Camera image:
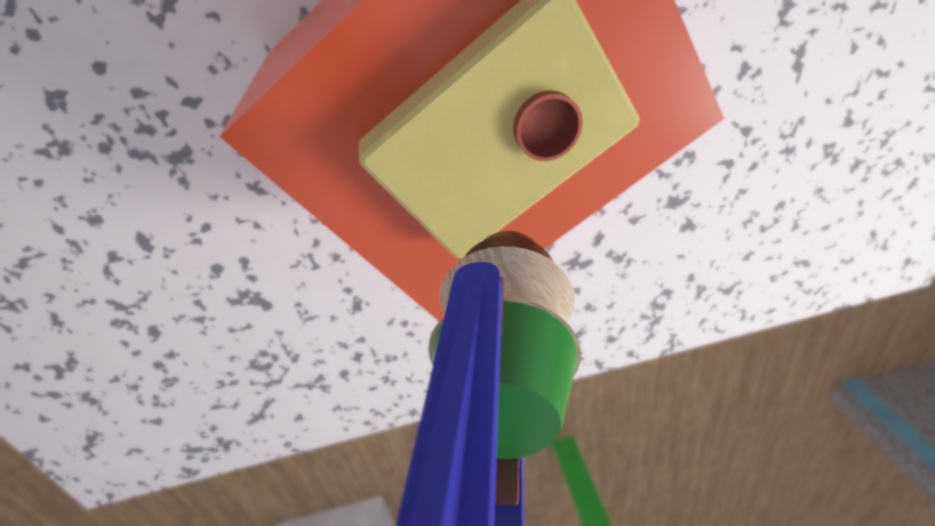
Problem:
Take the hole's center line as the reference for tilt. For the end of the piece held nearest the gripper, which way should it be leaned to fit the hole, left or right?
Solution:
right

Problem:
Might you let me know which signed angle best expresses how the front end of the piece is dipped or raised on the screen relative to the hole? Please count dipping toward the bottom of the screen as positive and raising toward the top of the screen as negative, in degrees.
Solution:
-2°

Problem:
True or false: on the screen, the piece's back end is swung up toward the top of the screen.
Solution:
False

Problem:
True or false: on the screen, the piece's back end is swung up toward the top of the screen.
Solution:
False

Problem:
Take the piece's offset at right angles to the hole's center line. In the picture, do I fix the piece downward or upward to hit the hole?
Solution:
Fix it upward in the picture.

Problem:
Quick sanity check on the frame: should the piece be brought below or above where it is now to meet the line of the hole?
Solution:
Above

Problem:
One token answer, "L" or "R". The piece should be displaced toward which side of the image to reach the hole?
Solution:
R

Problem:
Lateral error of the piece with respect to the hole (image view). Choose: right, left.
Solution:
Left
